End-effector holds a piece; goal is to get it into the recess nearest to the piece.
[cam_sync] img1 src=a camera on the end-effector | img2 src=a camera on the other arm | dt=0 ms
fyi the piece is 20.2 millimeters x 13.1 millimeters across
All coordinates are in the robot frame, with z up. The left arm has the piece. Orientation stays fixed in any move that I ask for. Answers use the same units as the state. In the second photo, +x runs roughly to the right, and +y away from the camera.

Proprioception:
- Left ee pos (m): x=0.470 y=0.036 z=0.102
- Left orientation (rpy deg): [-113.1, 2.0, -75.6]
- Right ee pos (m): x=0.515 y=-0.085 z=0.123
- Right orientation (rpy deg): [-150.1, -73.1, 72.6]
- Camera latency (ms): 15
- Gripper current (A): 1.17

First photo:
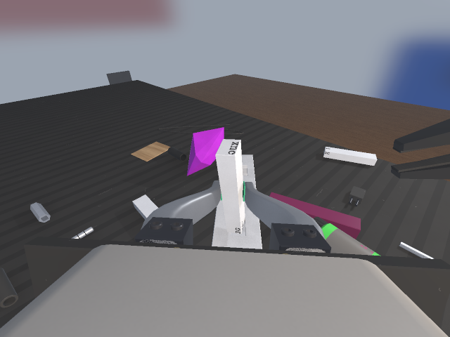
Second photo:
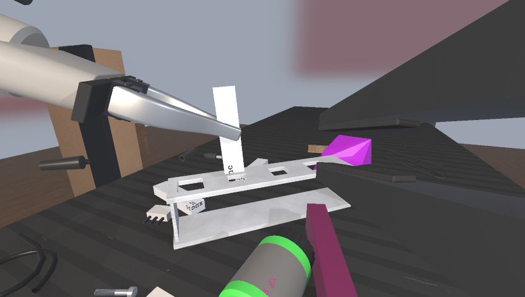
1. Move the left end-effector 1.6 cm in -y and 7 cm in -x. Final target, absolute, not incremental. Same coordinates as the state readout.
x=0.400 y=0.020 z=0.102
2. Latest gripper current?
1.17 A
